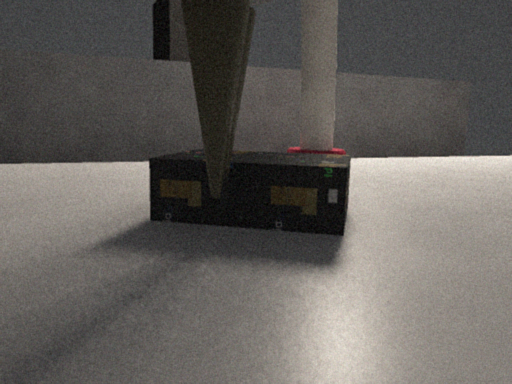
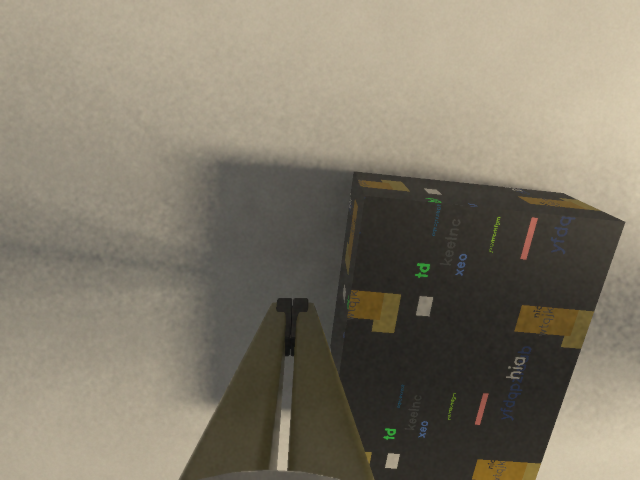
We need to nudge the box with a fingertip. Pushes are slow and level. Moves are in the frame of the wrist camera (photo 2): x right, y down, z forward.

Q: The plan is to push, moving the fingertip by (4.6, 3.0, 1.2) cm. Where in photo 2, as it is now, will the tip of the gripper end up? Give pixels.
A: (402, 371)

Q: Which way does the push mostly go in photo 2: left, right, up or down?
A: right

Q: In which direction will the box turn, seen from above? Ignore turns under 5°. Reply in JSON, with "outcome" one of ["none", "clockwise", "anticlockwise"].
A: {"outcome": "anticlockwise"}
